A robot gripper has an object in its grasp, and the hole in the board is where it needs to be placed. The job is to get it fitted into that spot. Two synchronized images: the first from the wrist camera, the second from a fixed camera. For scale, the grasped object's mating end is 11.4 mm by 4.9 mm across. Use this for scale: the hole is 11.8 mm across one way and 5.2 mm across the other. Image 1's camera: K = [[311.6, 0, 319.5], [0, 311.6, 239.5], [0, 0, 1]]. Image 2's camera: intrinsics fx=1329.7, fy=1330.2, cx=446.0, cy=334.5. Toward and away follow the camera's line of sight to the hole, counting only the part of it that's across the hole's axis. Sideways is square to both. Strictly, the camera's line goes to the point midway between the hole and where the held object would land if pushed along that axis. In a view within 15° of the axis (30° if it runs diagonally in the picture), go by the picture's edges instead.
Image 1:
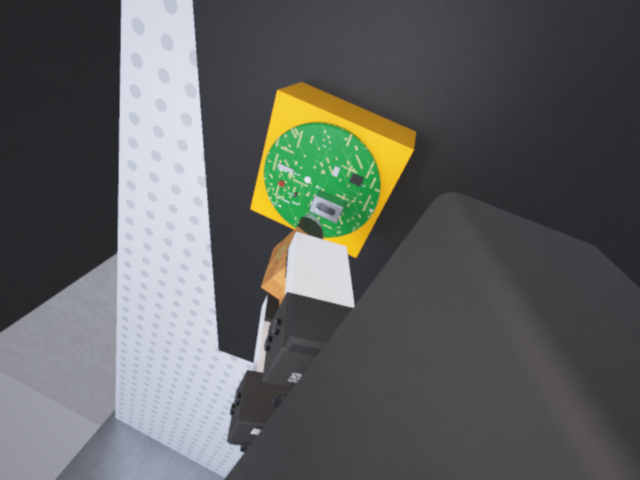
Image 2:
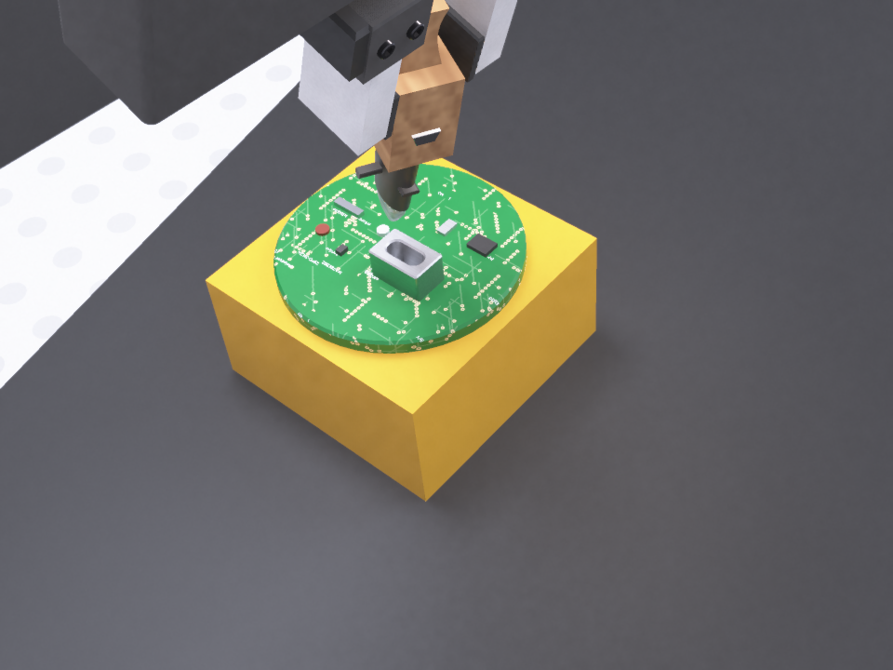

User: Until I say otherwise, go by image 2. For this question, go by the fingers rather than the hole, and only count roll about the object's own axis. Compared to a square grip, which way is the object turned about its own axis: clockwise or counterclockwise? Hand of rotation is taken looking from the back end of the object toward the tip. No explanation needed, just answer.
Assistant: clockwise
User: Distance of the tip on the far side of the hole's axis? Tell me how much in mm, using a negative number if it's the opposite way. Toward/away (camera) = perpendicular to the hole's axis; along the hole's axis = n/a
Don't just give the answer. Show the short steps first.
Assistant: Image 2: tip at (390, 210), hole at (404, 252)
Image 1: tip at (313, 218), hole at (325, 209)
Let g be the gap along the axis, d the offset away from image 2's camera, and s the offset to the right in image 2
s ≈ -2.4 mm
In image 2 it looks 11.5 mm out along the axis: 0.71 g + 0.71 d = 11.5
In image 1 it looks 7.6 mm out along the axis: 0.51 g - 0.48 d - 0.71 s = 7.6
Solving: g = 13.8 mm, d = 2.4 mm
=> 2.4
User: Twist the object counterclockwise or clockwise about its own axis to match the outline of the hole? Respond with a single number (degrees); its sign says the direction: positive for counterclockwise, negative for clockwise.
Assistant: 25
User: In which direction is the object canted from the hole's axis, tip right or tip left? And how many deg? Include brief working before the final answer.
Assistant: Tip at (390, 210)
50 mm back along its center line: (405, 73)
If it were straight, that would be at (367, 57)
The difference has a component of 35.1 px right
At about 4.24 px/mm, that's 35.1 / 4.24 = 8.3 mm
Its back end leans asin(8.3 / 50) = 10° that way, so its tip points left
=> left, 10 deg
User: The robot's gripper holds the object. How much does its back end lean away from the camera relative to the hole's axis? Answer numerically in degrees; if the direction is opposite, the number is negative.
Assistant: -8
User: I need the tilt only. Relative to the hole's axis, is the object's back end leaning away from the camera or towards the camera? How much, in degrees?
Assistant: towards, 8 deg
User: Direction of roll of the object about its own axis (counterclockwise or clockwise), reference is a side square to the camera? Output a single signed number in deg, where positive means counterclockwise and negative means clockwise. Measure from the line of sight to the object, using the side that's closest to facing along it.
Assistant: 28
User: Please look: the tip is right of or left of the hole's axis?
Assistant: left
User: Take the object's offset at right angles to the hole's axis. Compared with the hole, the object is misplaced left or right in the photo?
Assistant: Left
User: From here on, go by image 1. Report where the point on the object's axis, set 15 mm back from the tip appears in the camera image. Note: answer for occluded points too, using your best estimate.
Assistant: (310, 233)
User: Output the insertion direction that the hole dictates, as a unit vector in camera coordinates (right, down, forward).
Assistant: [0.28, -0.52, 0.81]
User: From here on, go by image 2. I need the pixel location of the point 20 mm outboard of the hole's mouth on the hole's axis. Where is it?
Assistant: (397, 198)
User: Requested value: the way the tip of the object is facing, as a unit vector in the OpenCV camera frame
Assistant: [-0.11, 0.56, 0.82]
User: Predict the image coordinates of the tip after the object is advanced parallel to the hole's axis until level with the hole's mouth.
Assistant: (395, 247)
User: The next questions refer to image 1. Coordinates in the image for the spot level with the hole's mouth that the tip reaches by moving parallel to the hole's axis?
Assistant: (320, 207)
